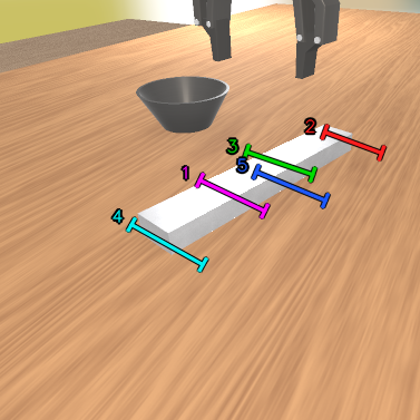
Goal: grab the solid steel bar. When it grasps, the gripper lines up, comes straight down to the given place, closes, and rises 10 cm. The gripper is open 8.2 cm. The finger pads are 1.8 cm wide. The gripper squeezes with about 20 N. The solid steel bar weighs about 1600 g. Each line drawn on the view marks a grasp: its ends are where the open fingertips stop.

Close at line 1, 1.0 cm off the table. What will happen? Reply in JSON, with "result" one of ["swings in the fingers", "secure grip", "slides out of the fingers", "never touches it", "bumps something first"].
{"result": "swings in the fingers"}
